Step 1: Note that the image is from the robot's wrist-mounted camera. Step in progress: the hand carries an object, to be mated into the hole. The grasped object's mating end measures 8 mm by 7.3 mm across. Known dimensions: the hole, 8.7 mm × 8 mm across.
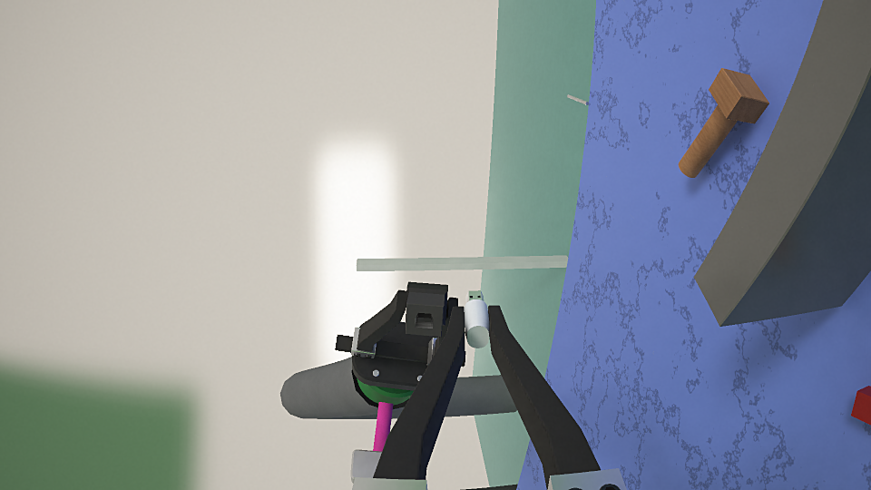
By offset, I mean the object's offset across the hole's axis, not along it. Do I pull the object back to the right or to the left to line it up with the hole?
left
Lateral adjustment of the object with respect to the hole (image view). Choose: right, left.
Left
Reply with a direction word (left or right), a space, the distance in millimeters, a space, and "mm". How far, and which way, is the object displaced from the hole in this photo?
right 23 mm
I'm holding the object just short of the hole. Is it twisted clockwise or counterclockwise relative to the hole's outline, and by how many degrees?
Counterclockwise, 6 degrees.
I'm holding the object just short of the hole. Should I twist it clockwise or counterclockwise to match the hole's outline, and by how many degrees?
Clockwise, 6 degrees.
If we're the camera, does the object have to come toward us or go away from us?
away from us
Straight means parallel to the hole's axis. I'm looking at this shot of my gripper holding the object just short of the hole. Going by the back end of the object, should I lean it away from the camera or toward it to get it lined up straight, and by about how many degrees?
Toward the camera, 5°
